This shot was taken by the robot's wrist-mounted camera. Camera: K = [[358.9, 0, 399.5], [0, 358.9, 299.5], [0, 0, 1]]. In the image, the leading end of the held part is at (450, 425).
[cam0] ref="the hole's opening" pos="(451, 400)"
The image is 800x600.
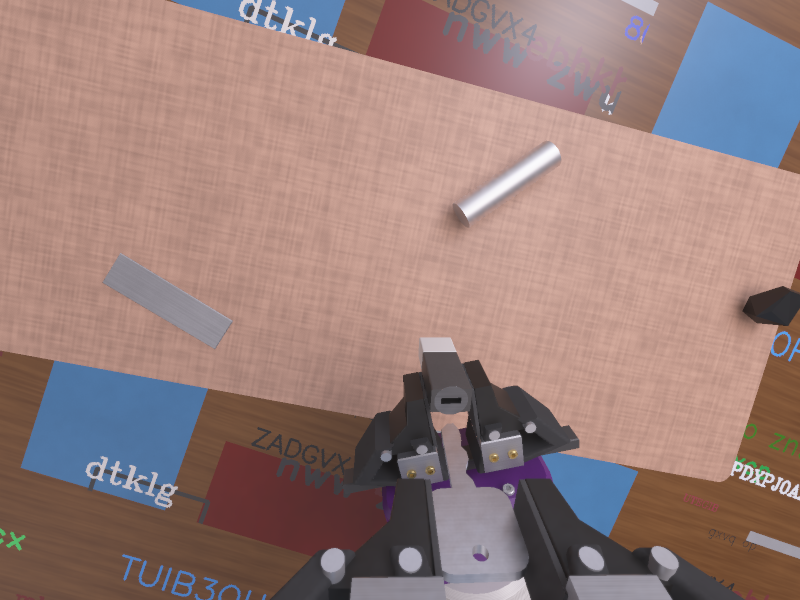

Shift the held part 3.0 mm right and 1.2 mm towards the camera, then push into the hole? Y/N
No. Turn the held part 2 degrees clockwise, as seen from its tail end. Then make that move, and push it straight in.
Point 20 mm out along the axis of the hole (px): (462, 437)
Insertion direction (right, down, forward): [-0.06, -0.36, 0.93]
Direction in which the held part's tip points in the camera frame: [-0.03, -0.36, 0.93]
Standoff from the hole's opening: 11.5 mm
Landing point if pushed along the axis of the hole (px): (444, 405)
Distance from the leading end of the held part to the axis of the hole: 3.2 mm
